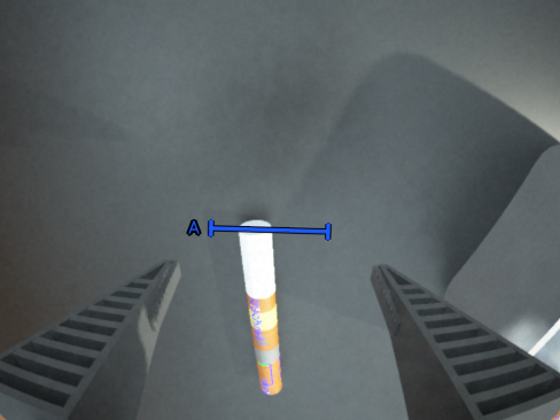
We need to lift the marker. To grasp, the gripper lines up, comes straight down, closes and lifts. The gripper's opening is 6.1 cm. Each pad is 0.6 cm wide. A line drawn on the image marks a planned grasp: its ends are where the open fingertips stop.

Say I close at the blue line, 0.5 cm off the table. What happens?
It's held firmly, and lifts cleanly.
